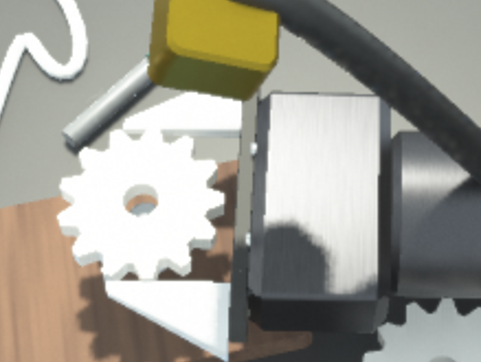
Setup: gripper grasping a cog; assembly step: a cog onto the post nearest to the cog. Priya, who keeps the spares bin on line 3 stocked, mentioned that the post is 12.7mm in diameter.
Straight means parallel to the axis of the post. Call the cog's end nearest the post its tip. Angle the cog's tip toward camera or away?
toward

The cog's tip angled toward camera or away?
away
